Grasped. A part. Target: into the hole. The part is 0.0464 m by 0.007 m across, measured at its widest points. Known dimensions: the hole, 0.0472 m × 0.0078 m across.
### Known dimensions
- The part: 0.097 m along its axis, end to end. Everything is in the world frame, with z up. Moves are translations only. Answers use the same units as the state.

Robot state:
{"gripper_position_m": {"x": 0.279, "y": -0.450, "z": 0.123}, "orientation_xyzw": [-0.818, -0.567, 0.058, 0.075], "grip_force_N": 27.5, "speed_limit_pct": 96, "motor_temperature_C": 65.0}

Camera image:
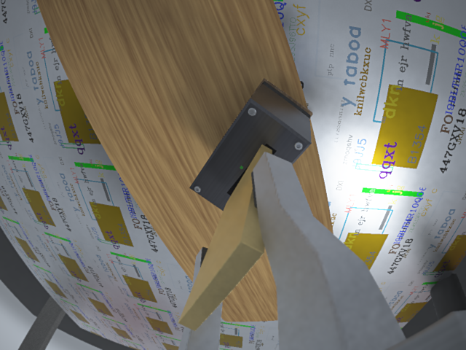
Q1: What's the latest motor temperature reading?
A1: 65.0 C
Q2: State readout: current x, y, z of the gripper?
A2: {"x": 0.279, "y": -0.450, "z": 0.123}
